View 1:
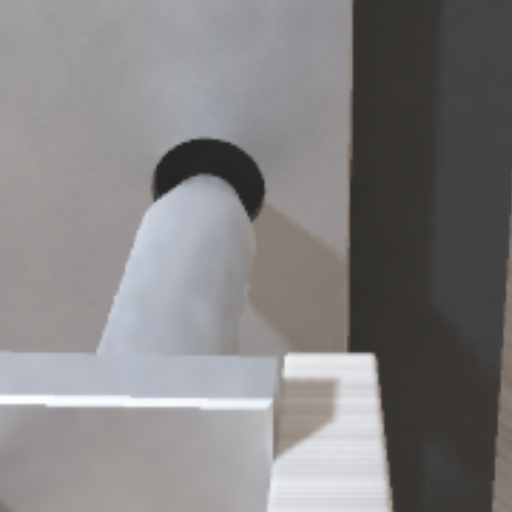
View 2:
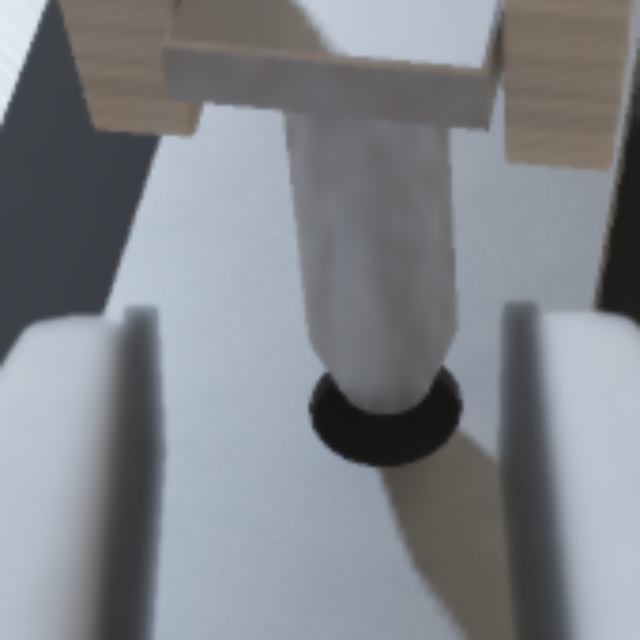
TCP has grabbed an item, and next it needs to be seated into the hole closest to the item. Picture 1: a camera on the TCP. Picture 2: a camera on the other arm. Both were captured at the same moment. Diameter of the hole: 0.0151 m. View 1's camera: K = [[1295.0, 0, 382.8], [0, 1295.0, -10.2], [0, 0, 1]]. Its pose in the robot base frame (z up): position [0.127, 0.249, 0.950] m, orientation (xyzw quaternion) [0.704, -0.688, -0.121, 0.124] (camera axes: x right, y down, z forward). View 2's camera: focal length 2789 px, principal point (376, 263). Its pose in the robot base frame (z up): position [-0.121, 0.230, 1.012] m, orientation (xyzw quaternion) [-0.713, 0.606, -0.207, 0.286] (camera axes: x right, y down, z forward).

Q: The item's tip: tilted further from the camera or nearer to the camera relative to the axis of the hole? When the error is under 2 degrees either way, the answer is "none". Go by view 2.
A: none
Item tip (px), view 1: (206, 205)
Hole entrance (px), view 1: (208, 189)
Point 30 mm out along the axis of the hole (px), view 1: (173, 321)
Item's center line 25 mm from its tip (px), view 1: (177, 317)
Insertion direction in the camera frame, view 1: [0.00, -0.34, 0.94]
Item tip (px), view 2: (386, 379)
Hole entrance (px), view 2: (385, 405)
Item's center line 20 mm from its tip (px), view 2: (375, 242)
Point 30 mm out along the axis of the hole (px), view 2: (369, 198)
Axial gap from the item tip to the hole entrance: 4.2 mm
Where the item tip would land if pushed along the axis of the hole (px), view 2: (388, 406)
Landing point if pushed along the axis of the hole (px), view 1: (210, 189)
